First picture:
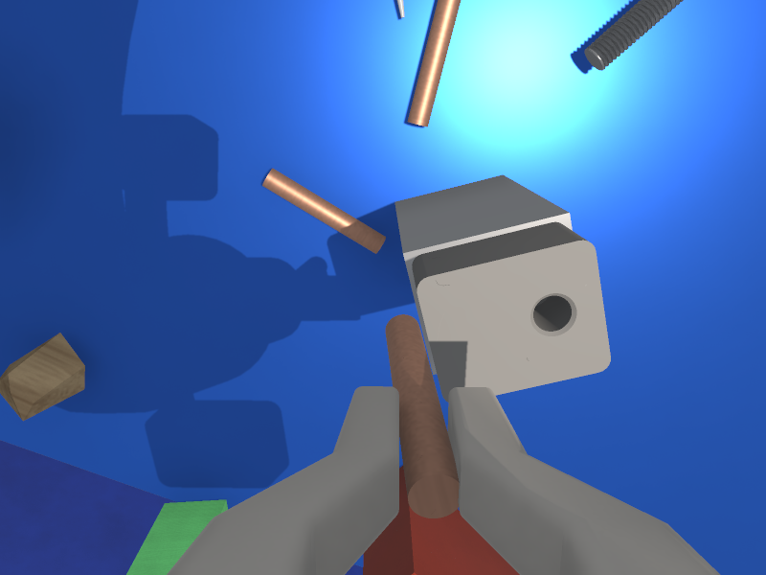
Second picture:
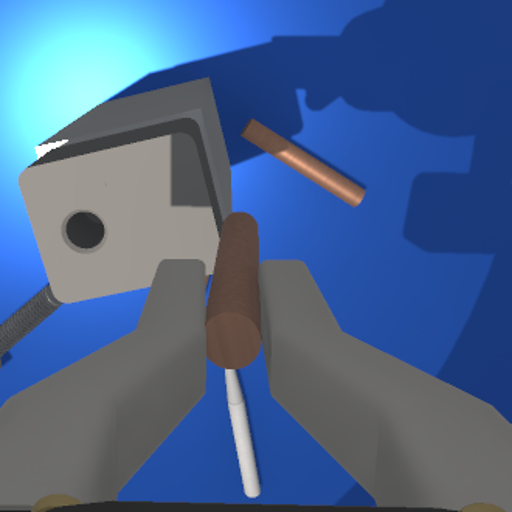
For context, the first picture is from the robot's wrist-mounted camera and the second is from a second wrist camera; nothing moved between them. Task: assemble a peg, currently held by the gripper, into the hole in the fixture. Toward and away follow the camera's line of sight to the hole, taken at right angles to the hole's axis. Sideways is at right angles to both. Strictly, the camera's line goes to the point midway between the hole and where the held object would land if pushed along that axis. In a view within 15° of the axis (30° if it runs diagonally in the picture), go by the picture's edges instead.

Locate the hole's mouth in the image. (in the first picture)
(553, 315)
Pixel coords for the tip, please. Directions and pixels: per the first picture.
(402, 330)
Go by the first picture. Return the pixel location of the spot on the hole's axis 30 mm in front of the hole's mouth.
(595, 365)
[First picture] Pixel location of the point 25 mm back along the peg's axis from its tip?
(412, 380)
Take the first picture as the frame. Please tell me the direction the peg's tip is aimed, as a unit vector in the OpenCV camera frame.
[-0.05, -0.36, 0.93]
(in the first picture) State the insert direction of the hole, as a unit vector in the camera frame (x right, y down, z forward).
[0.00, -0.30, 0.96]
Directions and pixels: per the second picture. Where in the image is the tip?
(240, 229)
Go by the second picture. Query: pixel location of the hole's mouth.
(84, 231)
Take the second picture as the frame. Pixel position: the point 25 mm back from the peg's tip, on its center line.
(237, 262)
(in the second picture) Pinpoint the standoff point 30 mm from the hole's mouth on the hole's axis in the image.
(51, 281)
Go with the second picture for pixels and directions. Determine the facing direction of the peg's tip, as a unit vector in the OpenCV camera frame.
[0.12, -0.13, 0.98]
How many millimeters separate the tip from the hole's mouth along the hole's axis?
3.2 mm
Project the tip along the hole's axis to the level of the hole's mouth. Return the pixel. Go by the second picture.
(239, 224)
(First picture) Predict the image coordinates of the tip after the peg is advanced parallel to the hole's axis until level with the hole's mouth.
(402, 325)
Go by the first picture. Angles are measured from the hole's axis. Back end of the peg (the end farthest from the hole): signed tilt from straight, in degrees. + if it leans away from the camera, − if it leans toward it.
5°
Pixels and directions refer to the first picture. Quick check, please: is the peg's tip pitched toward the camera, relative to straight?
Yes
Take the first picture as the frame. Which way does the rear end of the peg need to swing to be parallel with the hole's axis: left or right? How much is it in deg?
1° left
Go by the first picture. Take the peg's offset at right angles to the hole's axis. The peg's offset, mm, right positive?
-38.6 mm
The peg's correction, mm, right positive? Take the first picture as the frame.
38.6 mm
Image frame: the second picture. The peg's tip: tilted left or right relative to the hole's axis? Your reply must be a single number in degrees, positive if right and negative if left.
+4
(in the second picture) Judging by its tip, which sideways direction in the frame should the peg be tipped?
Left
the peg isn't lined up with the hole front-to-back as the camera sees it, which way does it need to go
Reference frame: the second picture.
back, away from the camera
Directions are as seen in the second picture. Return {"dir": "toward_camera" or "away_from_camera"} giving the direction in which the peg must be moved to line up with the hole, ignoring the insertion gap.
{"dir": "away_from_camera"}
